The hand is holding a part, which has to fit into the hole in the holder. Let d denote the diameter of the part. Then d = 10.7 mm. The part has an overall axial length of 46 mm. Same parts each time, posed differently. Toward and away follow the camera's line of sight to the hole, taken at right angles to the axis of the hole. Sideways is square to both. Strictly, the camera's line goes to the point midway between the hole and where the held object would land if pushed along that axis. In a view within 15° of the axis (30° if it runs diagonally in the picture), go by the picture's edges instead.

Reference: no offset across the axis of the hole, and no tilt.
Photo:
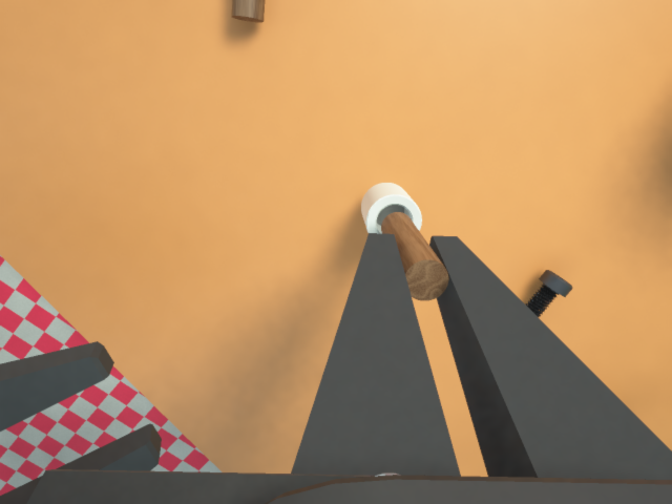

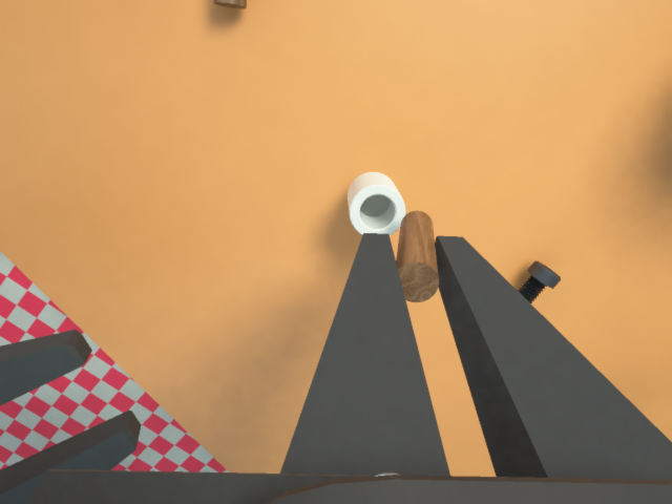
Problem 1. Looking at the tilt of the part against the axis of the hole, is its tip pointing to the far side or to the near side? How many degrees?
4° to the far side

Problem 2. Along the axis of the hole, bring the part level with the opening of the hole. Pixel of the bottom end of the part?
(413, 220)

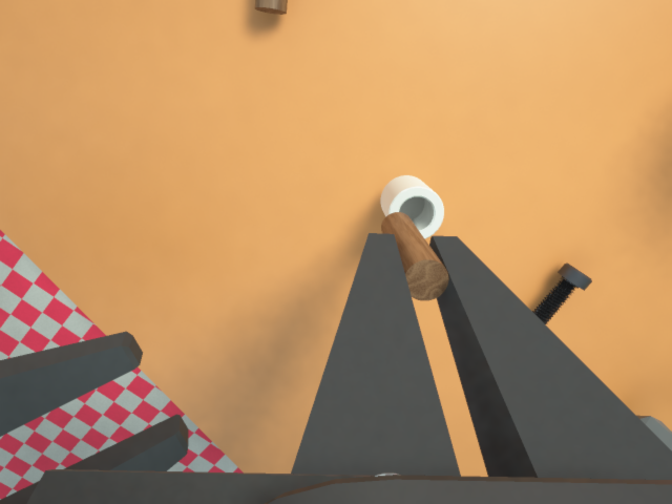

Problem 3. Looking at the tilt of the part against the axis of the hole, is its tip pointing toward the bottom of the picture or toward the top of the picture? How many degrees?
0°

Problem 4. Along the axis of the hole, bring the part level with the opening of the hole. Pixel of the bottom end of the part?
(393, 221)

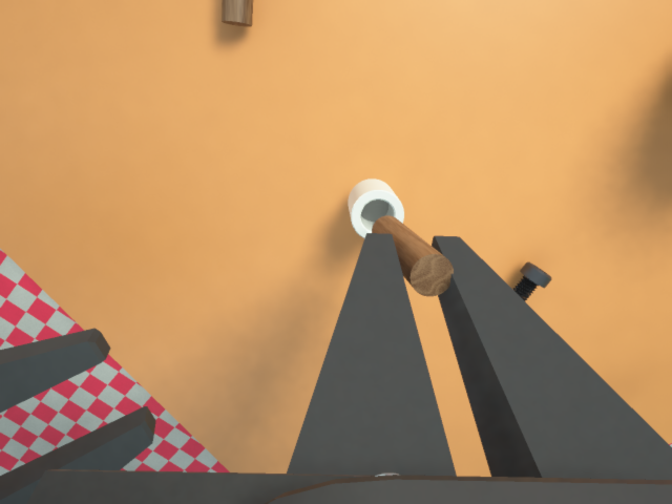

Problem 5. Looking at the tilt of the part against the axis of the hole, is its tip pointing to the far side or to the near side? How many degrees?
0°

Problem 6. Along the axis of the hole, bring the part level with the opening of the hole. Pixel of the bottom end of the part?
(381, 219)

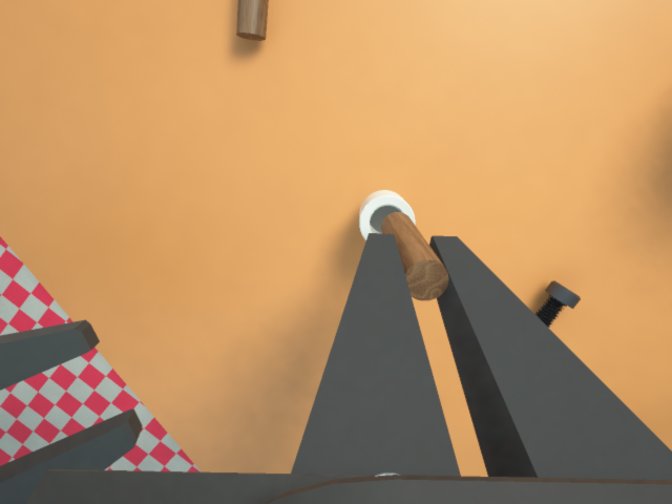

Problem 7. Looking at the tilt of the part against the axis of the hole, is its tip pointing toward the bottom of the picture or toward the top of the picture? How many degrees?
7° up

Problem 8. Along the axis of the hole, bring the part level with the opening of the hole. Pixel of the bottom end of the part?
(395, 224)

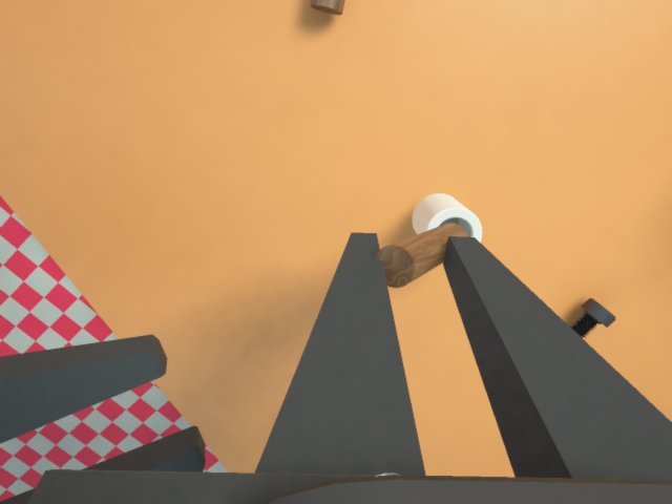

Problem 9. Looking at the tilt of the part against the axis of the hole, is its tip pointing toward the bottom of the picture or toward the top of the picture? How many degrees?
6° down

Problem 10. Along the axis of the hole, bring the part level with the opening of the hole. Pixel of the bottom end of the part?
(448, 235)
